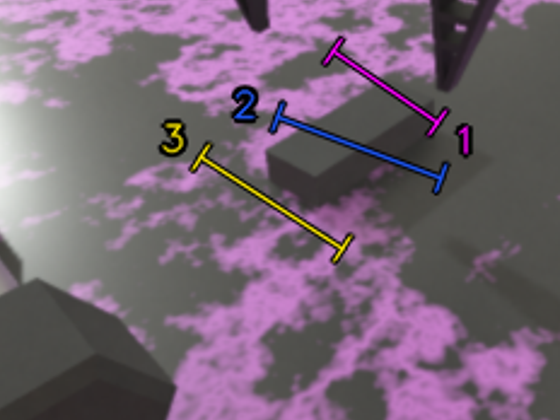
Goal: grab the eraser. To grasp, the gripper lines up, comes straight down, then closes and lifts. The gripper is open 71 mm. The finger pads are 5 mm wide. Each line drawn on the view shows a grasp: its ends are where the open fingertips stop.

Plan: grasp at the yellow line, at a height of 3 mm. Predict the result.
The fingers miss it, and close on air.
